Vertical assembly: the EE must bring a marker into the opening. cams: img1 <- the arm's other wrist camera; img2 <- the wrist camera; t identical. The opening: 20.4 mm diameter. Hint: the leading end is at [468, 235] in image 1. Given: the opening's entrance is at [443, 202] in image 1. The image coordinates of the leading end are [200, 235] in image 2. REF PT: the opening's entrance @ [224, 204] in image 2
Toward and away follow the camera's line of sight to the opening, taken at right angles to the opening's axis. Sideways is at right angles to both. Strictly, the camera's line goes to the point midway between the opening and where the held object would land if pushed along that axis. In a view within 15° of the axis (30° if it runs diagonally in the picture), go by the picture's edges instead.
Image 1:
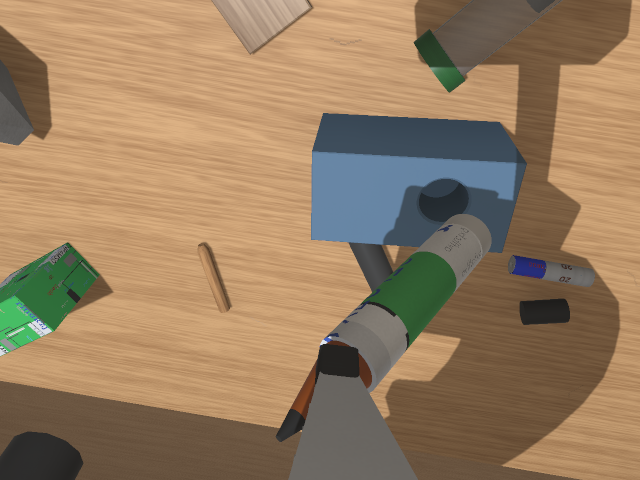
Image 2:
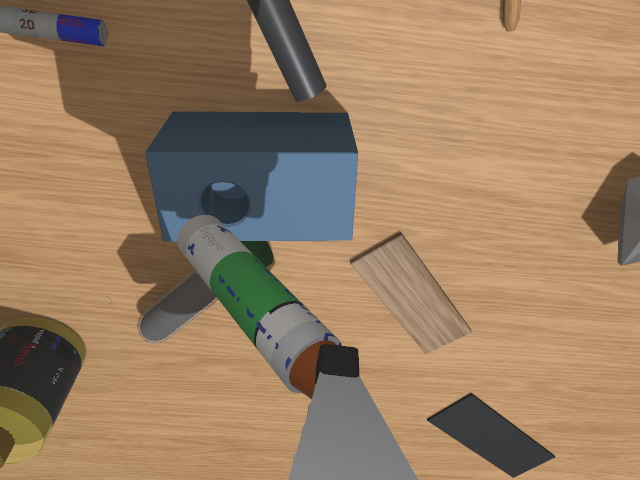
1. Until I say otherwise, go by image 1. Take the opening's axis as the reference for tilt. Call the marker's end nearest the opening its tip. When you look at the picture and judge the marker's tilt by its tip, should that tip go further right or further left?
The tip should go further left.
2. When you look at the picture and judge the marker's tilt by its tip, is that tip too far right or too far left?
The tip is too far right.
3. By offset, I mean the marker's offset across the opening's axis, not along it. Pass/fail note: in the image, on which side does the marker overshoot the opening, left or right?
Right
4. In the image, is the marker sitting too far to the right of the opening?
Yes
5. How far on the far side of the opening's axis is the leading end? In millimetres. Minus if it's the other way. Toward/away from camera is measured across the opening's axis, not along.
+2.7
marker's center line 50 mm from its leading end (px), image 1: [400, 307]
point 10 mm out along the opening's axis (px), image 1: [446, 213]
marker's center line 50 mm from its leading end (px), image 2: [263, 307]
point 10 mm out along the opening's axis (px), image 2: [221, 216]
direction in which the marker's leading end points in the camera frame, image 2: [-0.56, -0.44, 0.70]
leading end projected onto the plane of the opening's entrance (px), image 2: [210, 203]
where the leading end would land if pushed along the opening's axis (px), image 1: [458, 203]
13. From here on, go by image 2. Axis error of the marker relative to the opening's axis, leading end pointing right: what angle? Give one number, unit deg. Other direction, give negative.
-29
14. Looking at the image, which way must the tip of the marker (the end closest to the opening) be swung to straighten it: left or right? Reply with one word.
right
